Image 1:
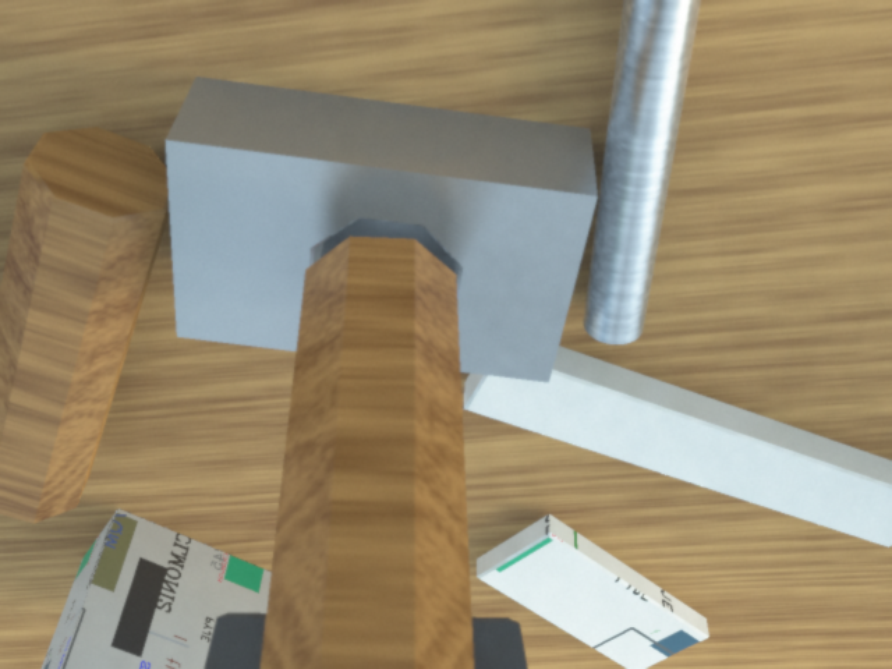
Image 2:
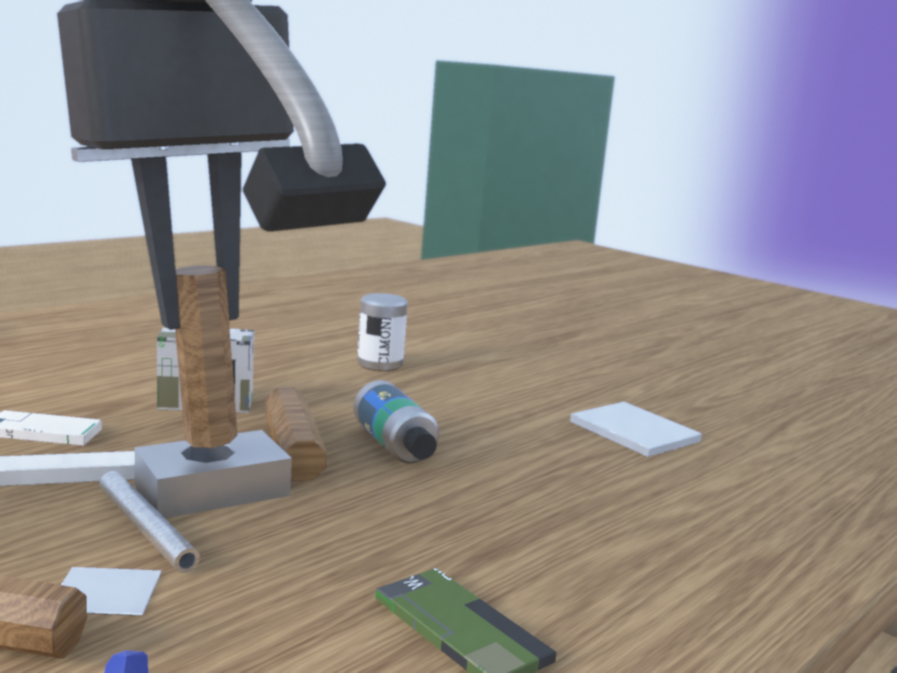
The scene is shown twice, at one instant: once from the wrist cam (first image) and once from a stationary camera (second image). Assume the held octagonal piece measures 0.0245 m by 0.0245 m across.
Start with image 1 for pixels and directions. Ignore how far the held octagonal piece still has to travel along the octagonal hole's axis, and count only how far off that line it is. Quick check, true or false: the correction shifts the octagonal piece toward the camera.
False
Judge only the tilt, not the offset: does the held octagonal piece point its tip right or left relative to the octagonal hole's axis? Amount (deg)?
Left, 4 degrees
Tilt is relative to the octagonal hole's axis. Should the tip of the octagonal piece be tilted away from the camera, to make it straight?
Yes
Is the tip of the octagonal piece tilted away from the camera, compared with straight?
No
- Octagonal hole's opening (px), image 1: (384, 282)
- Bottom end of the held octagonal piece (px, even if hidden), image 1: (380, 292)
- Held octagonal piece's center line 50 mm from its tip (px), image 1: (372, 544)
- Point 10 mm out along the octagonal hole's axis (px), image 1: (378, 319)
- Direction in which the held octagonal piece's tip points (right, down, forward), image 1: [-0.01, -0.69, 0.72]
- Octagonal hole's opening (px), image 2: (207, 451)
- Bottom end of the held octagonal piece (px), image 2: (211, 439)
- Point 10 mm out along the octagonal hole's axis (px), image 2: (208, 434)
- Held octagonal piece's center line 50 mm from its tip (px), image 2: (203, 346)
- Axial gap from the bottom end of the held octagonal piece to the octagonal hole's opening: 9.0 mm
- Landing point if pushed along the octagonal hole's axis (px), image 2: (211, 455)
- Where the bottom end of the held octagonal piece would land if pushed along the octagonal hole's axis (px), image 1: (385, 260)
